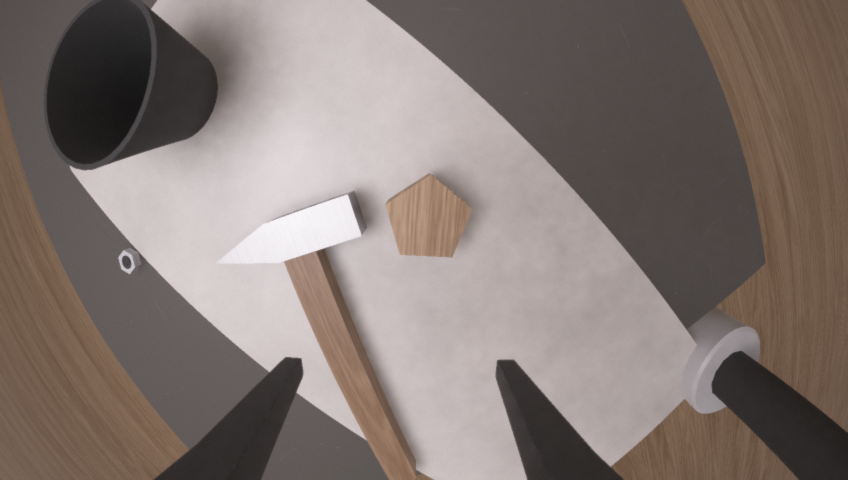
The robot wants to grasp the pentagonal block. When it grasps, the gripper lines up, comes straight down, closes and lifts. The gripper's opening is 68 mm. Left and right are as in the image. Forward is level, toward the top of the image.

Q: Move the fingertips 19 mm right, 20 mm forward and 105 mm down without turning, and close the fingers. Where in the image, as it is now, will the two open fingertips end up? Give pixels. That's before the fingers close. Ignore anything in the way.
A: (379, 242) and (493, 242)

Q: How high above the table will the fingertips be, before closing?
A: 8 mm

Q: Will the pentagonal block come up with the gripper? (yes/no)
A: yes

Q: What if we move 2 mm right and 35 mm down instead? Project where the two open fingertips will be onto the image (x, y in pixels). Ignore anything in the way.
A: (329, 324) and (485, 324)

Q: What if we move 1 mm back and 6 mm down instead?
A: (307, 359) and (492, 361)

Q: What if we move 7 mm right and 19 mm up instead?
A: (310, 397) and (530, 397)

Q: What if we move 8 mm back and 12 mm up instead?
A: (297, 403) and (500, 406)

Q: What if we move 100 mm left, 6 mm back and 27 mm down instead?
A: (138, 329) and (252, 343)

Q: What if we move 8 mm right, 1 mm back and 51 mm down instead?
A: (346, 312) and (490, 312)

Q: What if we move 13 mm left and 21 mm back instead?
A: (277, 409) and (455, 416)
